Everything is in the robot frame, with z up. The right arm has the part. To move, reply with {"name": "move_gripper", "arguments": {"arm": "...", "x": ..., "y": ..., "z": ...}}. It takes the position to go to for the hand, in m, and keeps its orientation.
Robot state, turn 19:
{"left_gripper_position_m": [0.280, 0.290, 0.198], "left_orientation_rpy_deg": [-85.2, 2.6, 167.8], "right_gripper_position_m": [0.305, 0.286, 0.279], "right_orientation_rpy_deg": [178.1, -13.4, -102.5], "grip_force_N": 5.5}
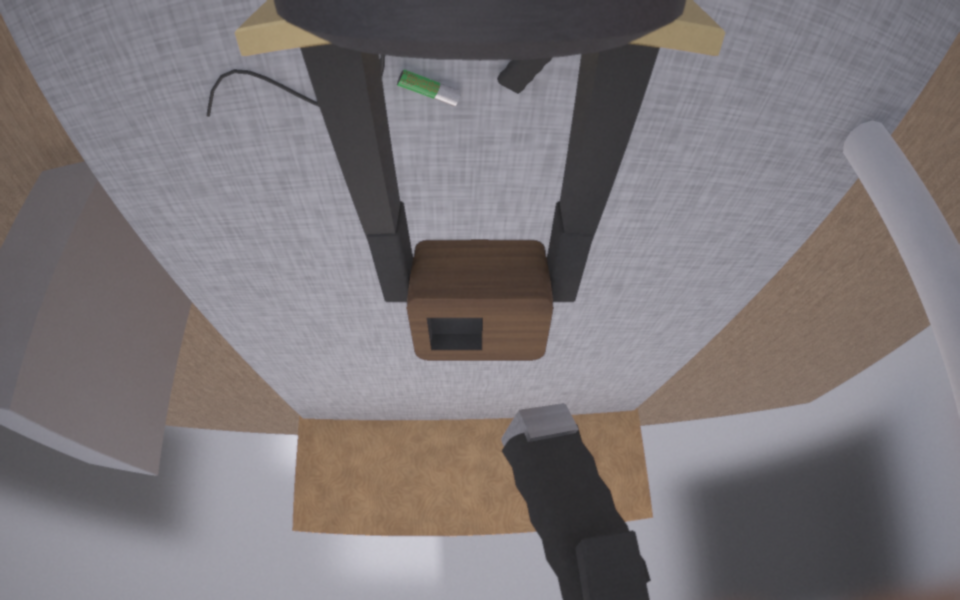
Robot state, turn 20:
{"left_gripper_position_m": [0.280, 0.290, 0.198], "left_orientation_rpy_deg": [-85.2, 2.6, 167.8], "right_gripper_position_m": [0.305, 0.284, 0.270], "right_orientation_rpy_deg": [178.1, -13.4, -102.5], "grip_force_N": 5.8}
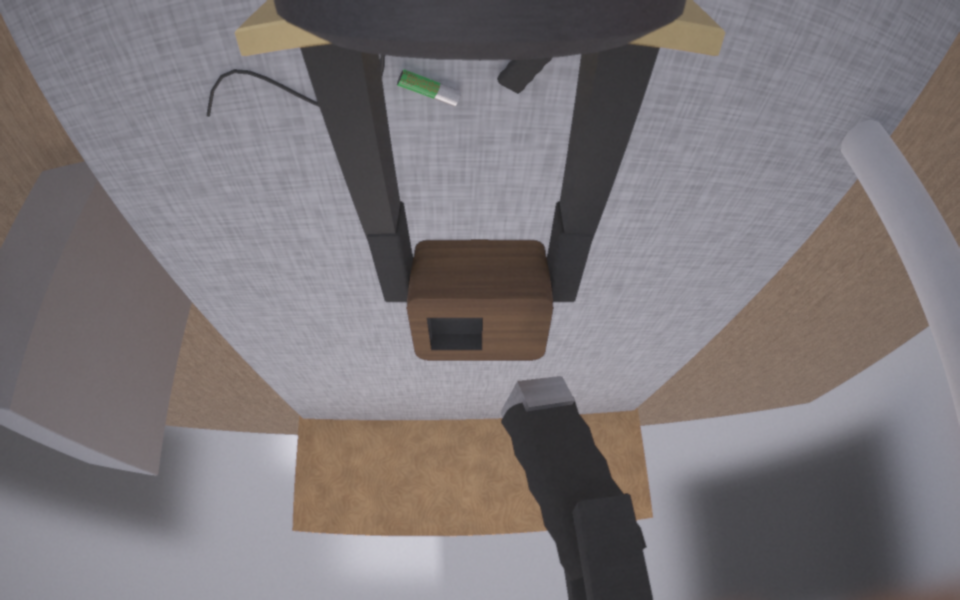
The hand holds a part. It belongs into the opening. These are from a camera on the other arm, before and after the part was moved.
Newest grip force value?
5.8 N

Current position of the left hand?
[0.280, 0.290, 0.198]
